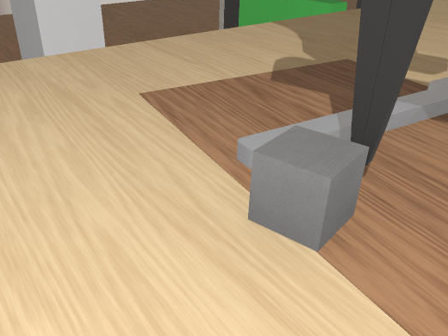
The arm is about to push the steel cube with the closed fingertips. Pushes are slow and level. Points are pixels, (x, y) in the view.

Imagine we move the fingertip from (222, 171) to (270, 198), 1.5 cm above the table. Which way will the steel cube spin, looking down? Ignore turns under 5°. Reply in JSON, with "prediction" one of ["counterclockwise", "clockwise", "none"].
{"prediction": "counterclockwise"}

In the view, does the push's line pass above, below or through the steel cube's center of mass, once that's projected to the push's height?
Below it

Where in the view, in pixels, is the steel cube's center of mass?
(306, 184)

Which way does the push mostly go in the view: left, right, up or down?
right
